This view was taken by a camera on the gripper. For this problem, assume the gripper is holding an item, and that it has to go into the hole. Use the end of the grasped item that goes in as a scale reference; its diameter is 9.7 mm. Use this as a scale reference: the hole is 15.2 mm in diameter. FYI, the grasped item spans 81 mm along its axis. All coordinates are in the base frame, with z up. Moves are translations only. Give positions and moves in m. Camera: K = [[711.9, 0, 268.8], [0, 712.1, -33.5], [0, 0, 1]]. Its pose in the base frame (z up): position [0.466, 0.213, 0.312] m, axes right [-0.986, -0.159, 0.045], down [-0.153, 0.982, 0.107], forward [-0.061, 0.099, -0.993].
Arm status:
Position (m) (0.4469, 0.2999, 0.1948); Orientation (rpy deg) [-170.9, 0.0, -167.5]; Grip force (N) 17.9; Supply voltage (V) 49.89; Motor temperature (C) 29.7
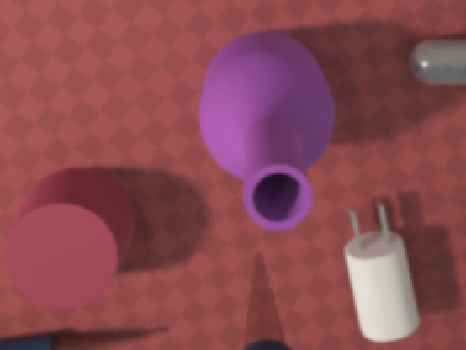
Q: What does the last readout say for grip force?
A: 17.9 N
